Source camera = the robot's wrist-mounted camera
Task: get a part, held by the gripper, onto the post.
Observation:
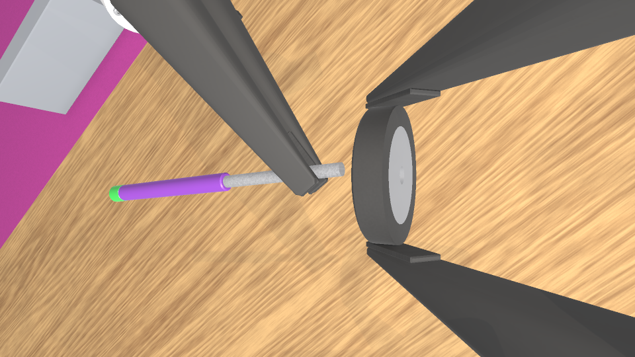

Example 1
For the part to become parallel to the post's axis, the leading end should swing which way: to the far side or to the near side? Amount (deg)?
Far side, 2°
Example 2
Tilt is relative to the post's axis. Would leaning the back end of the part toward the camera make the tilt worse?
No
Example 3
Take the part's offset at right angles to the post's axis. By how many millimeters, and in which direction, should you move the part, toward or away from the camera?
16.0 mm away from the camera
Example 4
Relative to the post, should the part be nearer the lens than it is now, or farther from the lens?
Farther
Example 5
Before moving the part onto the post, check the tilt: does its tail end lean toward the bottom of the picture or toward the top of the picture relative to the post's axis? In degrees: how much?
Down, 5°
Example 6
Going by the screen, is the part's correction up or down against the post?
The correction is up on the screen.
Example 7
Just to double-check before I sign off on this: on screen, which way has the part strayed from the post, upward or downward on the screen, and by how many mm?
Downward, 3.6 mm
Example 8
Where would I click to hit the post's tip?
(342, 169)
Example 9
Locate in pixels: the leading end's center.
(374, 175)
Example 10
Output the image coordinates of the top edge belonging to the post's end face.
(341, 162)
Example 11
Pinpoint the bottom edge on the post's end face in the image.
(342, 176)
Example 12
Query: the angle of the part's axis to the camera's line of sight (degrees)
72°
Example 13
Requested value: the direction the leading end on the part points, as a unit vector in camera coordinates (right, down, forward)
[-0.90, 0.00, 0.44]
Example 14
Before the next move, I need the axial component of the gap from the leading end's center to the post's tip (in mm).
19.6 mm
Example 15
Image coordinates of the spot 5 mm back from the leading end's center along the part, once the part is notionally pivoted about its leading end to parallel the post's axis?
(387, 174)
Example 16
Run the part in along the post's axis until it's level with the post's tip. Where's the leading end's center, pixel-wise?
(325, 180)
